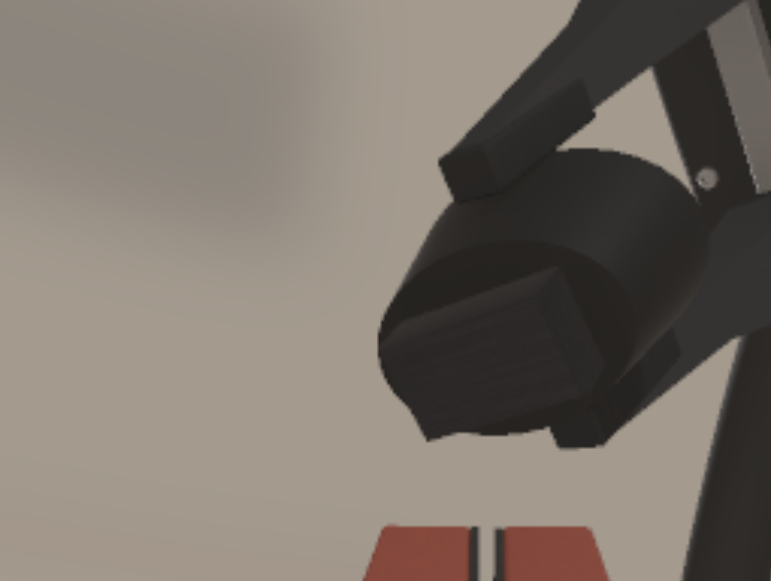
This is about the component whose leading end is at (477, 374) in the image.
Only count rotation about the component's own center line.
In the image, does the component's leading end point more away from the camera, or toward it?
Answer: Toward
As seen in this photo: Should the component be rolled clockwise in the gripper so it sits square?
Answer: Yes
